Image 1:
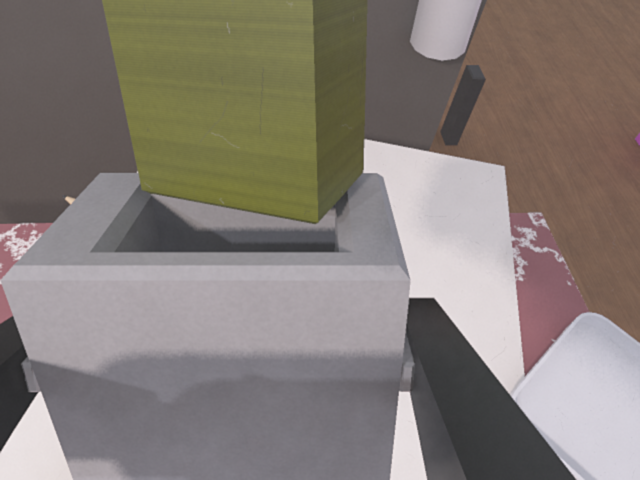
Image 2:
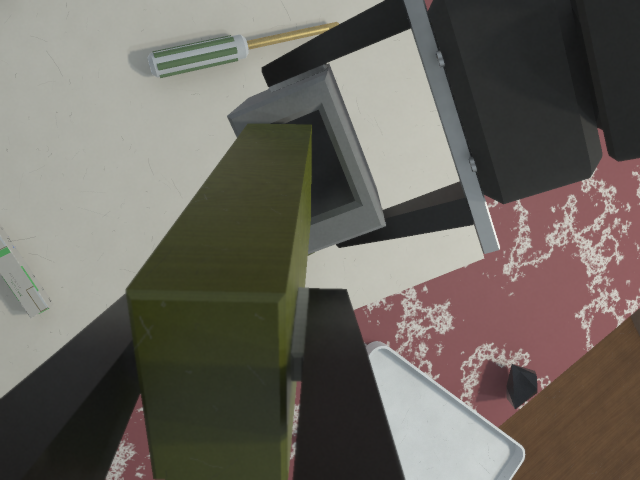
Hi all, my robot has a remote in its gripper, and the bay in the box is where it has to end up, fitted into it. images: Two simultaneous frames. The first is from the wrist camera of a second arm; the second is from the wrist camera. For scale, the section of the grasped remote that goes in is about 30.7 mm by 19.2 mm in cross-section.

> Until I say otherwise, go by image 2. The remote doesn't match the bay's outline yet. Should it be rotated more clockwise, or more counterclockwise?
It should be rotated more counterclockwise.

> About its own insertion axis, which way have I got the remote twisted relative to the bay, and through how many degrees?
Clockwise, through 23 degrees.

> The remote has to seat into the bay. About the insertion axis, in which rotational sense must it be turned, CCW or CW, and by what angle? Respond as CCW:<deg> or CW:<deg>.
CCW:23

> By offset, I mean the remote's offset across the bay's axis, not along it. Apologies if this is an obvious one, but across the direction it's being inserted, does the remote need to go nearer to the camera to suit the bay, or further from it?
nearer

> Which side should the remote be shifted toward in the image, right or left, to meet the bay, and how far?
Right, 8.0 mm

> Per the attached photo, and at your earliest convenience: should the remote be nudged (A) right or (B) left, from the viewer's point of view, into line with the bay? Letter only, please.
A

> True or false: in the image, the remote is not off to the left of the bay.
False
